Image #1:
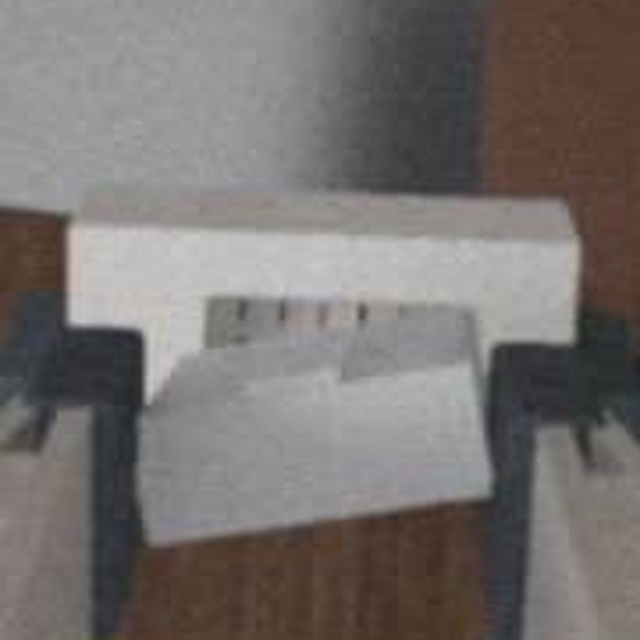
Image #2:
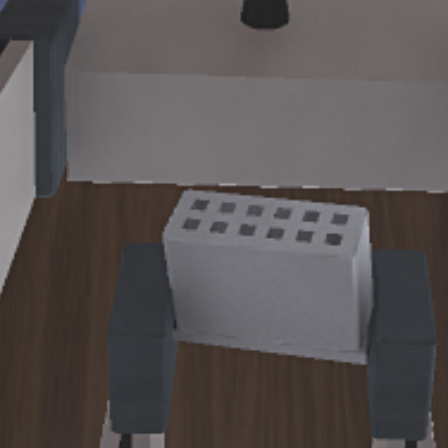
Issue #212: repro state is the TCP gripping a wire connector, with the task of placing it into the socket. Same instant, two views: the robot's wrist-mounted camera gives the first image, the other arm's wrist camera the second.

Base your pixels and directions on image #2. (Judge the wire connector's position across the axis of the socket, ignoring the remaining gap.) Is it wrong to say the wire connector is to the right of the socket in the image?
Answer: No

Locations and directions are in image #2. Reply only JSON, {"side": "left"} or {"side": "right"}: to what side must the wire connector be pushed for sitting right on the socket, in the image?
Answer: {"side": "left"}

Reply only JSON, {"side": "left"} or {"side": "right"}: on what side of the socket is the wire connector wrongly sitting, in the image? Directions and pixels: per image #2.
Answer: {"side": "right"}

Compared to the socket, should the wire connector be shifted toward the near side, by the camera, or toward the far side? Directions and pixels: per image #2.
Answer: Toward the near side, 3 mm.

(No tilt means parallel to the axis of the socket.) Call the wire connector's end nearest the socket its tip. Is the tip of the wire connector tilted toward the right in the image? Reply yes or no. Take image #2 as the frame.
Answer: no

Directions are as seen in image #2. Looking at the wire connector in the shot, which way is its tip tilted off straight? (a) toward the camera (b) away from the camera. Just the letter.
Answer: a

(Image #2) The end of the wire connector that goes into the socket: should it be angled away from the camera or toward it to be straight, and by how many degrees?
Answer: Away from the camera, 4°

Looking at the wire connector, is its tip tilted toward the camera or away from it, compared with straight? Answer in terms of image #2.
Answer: toward
